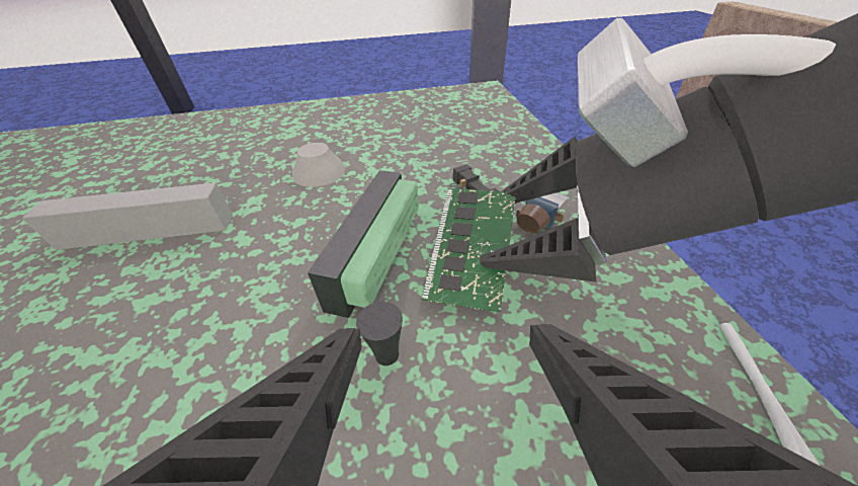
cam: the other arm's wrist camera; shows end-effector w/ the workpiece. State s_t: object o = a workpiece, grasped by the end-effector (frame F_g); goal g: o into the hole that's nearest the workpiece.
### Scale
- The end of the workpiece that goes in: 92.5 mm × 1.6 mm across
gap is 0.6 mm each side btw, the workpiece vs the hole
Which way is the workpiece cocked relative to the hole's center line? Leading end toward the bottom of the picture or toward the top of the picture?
Down
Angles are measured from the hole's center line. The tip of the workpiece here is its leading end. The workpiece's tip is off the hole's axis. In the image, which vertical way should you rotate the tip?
Up
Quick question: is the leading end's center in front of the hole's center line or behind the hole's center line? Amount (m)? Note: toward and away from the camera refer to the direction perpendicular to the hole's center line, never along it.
Can't tell exactly from this view: somewhere between 0.0040 m in front and 0.0070 m behind. A closer look or another angle would help.
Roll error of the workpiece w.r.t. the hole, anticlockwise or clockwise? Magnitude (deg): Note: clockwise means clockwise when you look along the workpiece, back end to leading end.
Anticlockwise, 20°
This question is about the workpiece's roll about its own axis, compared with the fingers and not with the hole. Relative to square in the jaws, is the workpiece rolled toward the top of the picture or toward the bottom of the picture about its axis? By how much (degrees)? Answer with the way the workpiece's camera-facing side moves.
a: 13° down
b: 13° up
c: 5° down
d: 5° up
a
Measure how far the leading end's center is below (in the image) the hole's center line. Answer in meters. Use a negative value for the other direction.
0.0025
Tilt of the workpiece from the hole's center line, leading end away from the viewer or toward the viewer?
Away
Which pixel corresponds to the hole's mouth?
[398, 230]
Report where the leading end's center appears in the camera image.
[435, 240]
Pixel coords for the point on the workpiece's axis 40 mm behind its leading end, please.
[490, 245]
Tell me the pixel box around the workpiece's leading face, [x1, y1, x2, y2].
[422, 190, 447, 297]
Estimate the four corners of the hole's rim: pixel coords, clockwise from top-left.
[415, 194], [416, 197], [375, 276], [375, 274]
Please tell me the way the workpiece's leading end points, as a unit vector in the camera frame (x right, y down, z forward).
[-0.96, -0.10, 0.27]
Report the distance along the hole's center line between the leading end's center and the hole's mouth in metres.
0.0289 m
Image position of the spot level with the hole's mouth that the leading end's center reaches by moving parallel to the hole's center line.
[398, 234]
